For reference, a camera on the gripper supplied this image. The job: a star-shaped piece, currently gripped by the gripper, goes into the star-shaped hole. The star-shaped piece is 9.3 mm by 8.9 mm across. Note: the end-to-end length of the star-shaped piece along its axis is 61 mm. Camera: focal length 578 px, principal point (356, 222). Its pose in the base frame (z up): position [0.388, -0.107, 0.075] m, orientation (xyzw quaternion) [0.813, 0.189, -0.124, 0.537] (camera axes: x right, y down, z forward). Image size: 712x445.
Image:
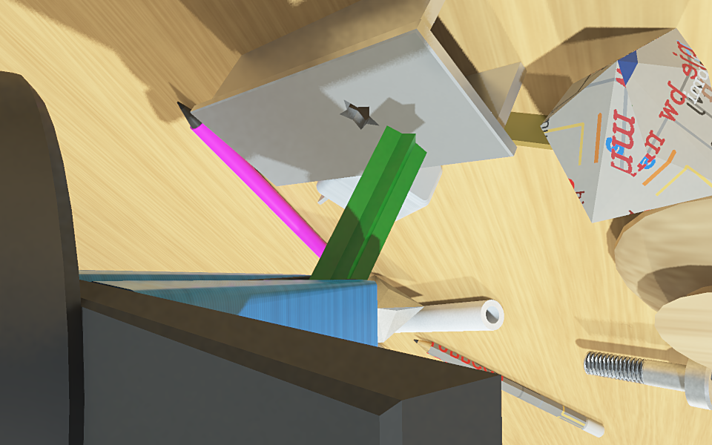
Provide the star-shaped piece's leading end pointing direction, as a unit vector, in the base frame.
[0.00, 0.07, -1.00]
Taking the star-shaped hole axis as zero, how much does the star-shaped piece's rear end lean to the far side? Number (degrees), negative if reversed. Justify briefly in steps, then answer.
Leading end at (403, 141)
20 mm back along its center line: (359, 231)
If it were straight, that would be at (361, 229)
The difference has a component of 2.9 px to the far side
At about 2.2 px/mm, that's 2.9 / 2.2 = 1.3 mm
Its rear end leans asin(1.3 / 20) = 4° that way, so its leading end points to the near side
=> 4
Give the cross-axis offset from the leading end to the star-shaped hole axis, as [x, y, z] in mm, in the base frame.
[-11.4, -17.5, 0.0]
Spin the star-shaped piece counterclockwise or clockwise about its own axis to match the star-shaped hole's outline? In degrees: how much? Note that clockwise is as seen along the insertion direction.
3 degrees clockwise
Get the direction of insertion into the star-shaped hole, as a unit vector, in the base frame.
[0.00, 0.00, -1.00]
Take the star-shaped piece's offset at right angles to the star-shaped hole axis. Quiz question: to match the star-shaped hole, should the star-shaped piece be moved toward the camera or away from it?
Away from it
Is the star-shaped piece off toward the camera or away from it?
toward
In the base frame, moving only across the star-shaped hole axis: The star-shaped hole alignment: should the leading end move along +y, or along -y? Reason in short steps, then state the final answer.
Move right ≈ -10.7 mm, along [1.00, -0.04, 0.00]
Move to the far side ≈ 17.9 mm, along [-0.04, -1.00, 0.00]
y: -10.7 × -0.04 + 17.9 × -1.0 = -17.5 mm
=> -y
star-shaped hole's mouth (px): (358, 115)
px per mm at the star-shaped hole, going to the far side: 2.4
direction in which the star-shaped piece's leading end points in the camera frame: [0.42, -0.85, 0.33]
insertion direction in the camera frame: [0.40, -0.83, 0.39]
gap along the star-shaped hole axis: 12.0 mm
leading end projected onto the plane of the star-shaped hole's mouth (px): (426, 94)
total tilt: 4 degrees
